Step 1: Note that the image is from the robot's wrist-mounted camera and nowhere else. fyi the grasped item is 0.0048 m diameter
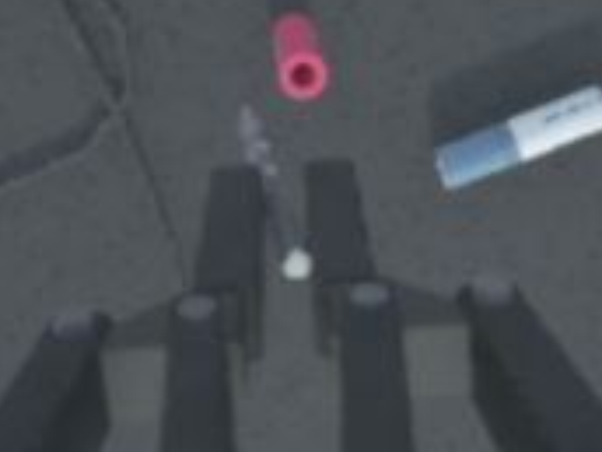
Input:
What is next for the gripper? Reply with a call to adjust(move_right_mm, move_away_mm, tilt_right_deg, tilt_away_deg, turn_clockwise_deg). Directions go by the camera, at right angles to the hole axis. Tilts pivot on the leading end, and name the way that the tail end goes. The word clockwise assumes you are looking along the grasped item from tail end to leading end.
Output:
adjust(12.9, -5.9, -6, -2, 0)
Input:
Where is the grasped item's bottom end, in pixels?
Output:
[246, 115]
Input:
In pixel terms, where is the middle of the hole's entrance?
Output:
[303, 76]
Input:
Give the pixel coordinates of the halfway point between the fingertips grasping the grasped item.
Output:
[284, 196]
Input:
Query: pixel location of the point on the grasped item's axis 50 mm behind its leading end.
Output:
[285, 226]
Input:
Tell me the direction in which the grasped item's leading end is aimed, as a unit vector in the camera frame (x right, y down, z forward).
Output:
[-0.20, -0.36, 0.91]
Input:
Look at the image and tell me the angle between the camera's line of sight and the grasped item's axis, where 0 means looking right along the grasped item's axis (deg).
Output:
22.4 degrees
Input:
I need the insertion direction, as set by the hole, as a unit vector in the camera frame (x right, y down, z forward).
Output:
[-0.09, -0.35, 0.93]
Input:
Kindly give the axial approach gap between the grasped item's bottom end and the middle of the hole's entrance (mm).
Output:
3 mm
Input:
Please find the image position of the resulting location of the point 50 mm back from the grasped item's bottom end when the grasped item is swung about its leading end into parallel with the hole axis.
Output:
[251, 223]
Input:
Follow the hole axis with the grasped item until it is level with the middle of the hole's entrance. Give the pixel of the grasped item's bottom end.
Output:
[245, 110]
